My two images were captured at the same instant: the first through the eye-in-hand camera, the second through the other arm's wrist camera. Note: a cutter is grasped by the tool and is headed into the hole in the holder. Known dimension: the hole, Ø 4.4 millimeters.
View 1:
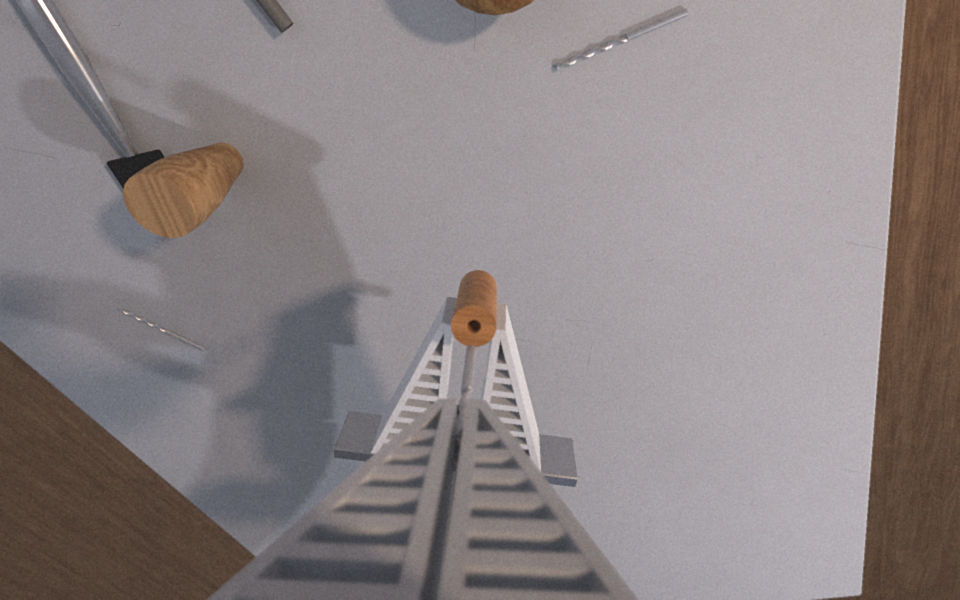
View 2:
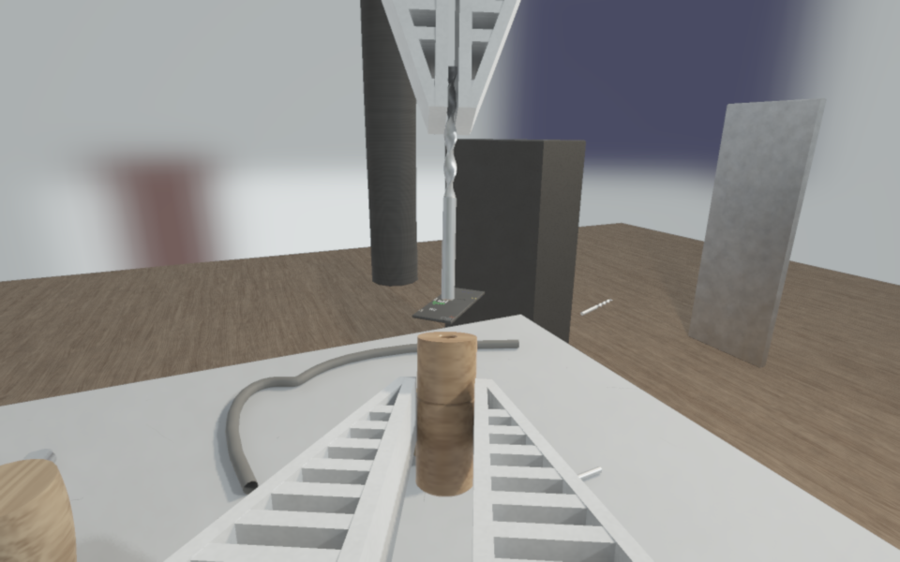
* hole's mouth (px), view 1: (473, 326)
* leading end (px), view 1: (471, 348)
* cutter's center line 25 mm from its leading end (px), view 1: (466, 392)
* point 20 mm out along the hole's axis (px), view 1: (470, 355)
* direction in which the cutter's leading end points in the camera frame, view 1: [0.04, -0.36, 0.93]
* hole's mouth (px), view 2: (447, 336)
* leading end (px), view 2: (447, 299)
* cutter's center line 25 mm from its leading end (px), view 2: (449, 194)
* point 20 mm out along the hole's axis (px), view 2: (448, 255)
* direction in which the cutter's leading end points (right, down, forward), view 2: [-0.02, 1.00, 0.06]
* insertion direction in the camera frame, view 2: [-0.02, 1.00, 0.06]
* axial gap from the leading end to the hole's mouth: 9 mm
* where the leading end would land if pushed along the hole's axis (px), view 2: (447, 338)
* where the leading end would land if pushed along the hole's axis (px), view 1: (472, 335)
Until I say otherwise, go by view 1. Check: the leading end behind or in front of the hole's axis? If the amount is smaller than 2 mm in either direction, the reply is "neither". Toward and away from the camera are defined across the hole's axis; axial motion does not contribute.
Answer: behind
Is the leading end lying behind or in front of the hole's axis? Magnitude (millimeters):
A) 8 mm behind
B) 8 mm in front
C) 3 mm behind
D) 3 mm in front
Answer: C
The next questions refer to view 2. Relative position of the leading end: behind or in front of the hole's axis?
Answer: in front
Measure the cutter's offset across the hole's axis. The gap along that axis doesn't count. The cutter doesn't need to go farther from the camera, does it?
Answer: Yes, it does.
